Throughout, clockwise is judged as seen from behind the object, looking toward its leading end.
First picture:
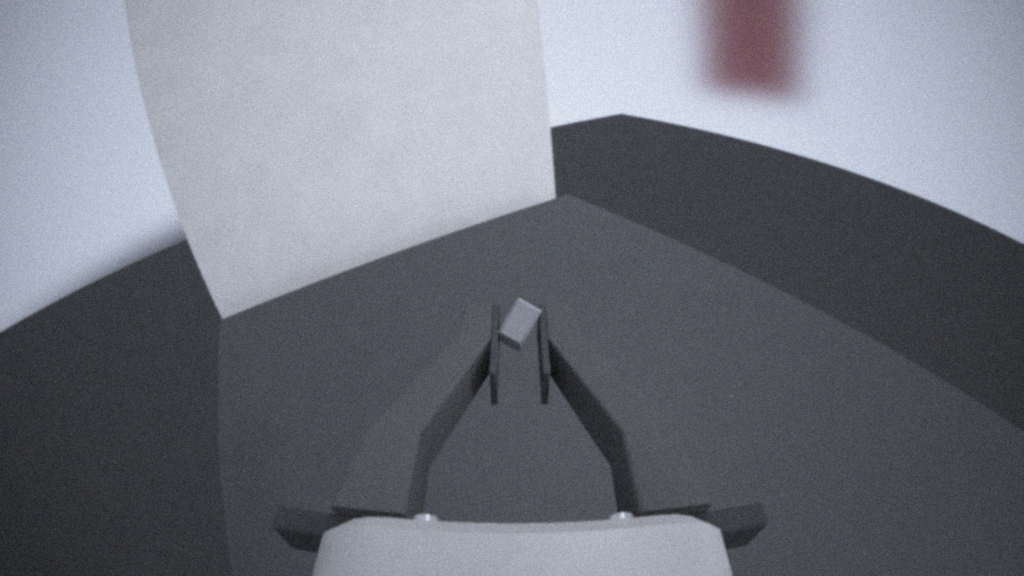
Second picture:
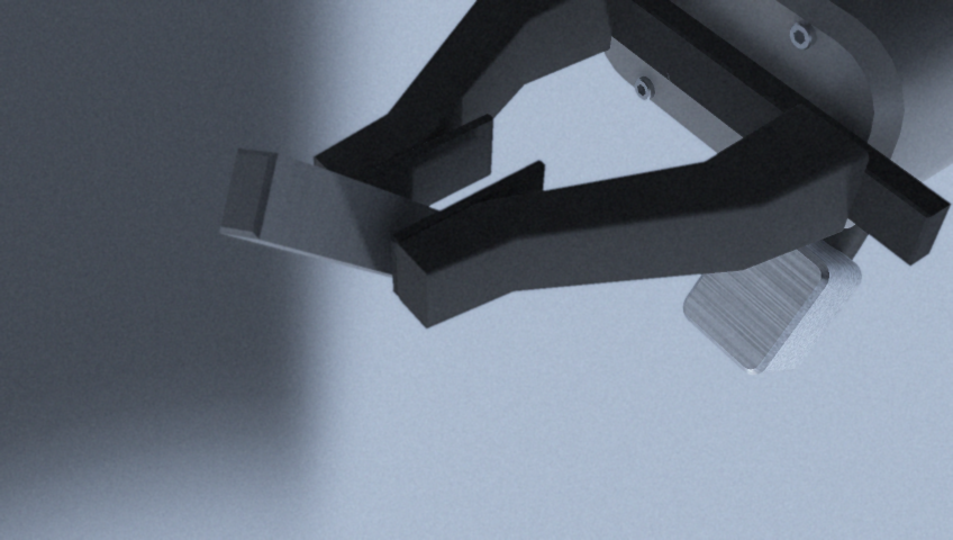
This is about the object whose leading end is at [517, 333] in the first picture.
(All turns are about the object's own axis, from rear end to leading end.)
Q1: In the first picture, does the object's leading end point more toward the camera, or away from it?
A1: Away

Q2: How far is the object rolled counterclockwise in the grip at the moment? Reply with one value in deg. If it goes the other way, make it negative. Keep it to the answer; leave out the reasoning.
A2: -30
